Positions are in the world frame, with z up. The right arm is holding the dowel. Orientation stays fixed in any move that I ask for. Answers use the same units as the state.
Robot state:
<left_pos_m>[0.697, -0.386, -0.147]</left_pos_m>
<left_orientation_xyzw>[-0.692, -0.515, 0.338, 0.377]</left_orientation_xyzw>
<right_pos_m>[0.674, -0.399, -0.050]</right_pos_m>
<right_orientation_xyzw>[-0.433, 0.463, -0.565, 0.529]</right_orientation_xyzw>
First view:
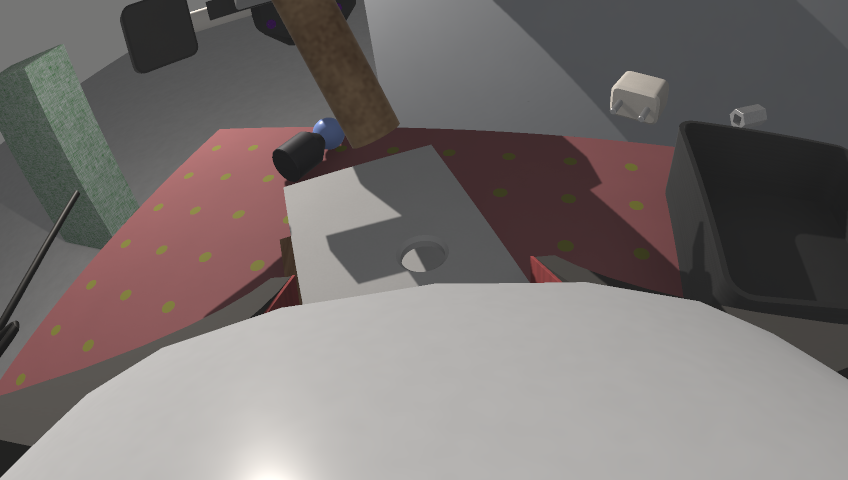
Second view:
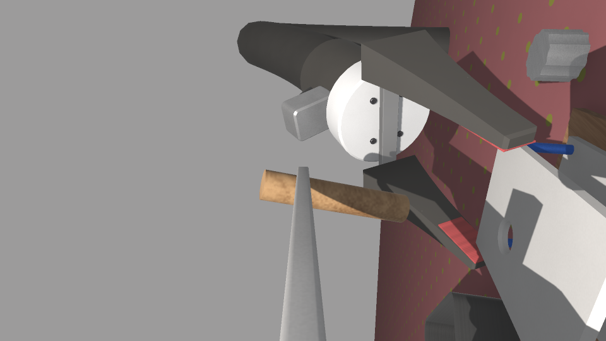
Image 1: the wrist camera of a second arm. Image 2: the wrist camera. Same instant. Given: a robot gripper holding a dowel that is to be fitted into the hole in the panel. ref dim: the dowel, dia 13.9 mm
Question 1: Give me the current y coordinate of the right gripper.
-0.399
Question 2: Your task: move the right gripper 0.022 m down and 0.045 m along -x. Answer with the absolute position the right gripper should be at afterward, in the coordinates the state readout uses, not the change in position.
[0.629, -0.399, -0.072]
